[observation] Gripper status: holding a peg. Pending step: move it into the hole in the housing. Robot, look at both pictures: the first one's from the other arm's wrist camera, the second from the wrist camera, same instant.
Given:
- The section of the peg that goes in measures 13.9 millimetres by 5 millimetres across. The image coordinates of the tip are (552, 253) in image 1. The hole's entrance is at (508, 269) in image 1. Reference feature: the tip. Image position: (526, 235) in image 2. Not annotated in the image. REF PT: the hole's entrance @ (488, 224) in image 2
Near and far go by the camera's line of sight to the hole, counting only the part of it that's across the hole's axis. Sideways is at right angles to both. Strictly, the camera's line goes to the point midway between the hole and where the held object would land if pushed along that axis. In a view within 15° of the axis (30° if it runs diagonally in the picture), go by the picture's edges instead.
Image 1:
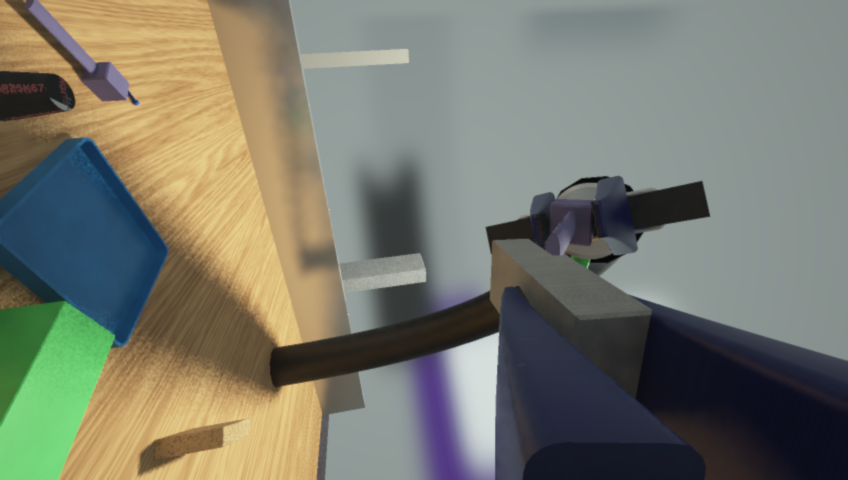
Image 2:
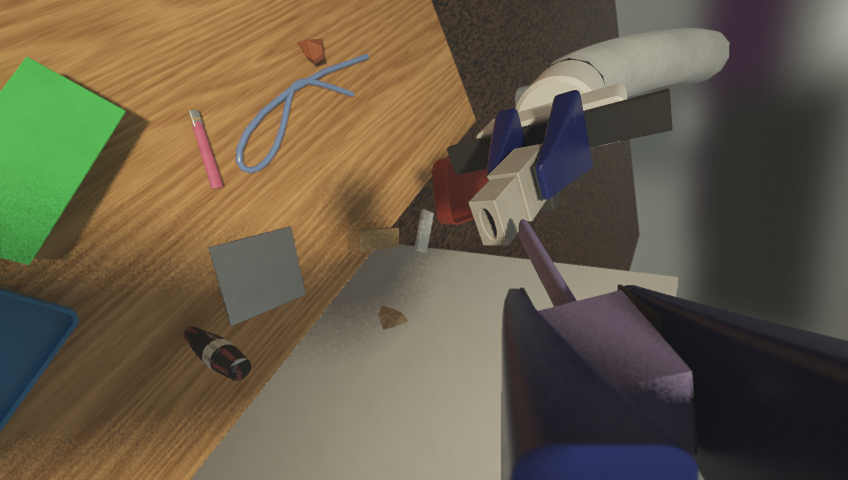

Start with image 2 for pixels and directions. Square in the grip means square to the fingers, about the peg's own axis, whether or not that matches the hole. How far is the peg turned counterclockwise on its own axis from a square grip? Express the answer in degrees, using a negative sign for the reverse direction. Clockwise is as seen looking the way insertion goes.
16
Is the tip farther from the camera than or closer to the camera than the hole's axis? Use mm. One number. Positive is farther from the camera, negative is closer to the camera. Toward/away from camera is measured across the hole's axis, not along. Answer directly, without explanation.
-8.4
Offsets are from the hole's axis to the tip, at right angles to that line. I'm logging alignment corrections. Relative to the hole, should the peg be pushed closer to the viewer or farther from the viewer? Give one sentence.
It should be pushed farther from the viewer.
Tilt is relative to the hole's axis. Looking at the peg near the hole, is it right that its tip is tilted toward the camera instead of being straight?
No
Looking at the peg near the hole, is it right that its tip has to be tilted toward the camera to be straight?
Yes
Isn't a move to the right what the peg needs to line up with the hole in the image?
No
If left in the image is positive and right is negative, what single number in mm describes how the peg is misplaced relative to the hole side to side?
-14.3 mm
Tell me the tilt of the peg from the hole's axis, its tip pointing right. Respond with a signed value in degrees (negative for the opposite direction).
-21
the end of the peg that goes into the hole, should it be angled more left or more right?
right
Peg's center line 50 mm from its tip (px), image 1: (568, 227)
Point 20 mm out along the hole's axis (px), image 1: (490, 250)
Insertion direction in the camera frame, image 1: [0.12, 0.28, -0.95]
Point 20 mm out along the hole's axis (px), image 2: (464, 252)
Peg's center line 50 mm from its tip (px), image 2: (570, 314)
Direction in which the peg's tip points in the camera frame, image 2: [0.04, -0.41, 0.91]
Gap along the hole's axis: 2.0 mm
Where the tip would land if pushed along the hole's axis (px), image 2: (528, 232)
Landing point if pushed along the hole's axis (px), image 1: (555, 254)
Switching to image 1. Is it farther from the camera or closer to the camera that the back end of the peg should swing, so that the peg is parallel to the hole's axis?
Closer
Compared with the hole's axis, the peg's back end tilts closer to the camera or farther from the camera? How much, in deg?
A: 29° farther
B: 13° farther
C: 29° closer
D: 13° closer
A
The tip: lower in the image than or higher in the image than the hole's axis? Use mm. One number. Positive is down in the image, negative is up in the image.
-13.5
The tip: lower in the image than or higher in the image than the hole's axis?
Higher
